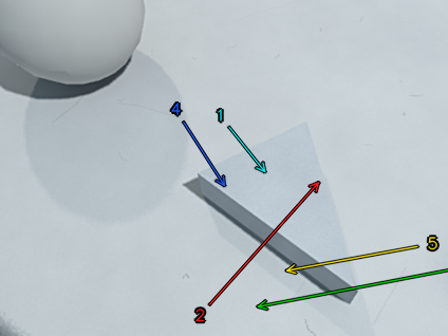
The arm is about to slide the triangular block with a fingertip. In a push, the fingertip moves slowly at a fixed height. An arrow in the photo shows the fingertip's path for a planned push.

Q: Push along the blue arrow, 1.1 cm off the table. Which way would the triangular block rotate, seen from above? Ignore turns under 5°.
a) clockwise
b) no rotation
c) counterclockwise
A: c
